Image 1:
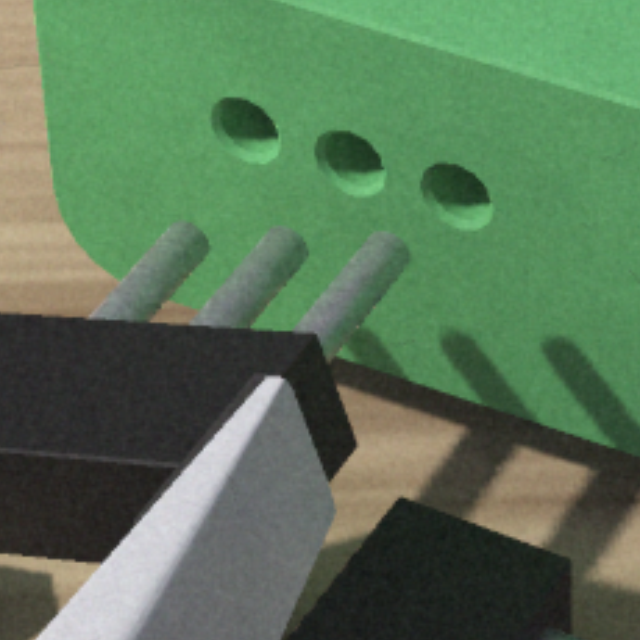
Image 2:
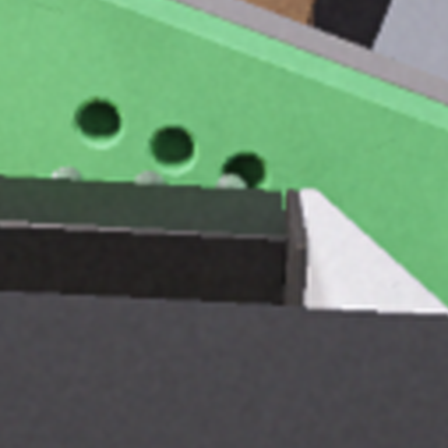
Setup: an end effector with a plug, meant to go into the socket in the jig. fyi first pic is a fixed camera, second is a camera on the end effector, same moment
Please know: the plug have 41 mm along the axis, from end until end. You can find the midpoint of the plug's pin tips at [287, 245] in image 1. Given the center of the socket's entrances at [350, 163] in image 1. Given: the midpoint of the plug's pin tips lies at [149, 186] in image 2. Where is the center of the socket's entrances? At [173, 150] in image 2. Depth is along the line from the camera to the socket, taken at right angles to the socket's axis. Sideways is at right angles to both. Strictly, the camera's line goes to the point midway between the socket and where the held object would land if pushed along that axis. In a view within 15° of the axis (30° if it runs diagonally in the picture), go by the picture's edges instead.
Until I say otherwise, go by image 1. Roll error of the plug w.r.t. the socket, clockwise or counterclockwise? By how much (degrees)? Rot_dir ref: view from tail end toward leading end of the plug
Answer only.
counterclockwise, 17°

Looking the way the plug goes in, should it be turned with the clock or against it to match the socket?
With it

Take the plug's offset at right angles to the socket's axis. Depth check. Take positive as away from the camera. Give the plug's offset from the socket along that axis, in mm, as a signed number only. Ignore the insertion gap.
+4.3

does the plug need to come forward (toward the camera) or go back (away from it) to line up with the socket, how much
forward, 4.3 mm

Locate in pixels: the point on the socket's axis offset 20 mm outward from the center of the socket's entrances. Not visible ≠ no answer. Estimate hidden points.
[248, 281]

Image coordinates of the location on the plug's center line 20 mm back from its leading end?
[182, 369]

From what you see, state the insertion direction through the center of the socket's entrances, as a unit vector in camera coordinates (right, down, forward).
[0.39, -0.53, 0.75]

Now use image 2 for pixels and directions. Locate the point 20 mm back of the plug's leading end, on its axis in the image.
[137, 227]

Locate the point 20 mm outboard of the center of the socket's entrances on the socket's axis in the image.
[165, 184]

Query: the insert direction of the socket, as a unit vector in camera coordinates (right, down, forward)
[-0.02, -0.33, 0.94]

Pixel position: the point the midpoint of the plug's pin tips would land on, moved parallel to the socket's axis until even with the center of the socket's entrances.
[154, 169]

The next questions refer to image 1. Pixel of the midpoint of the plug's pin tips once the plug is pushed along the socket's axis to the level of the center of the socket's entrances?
[336, 188]
